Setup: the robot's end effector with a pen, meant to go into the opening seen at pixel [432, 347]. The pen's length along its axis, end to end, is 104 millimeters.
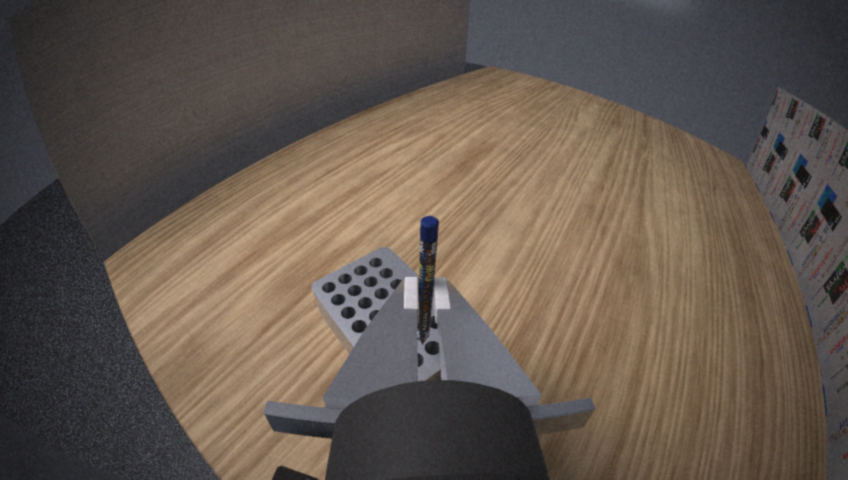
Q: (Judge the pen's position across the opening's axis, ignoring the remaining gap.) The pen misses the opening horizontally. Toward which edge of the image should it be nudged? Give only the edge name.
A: right
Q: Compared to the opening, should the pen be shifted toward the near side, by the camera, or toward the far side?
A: Toward the far side, 4.0 mm.
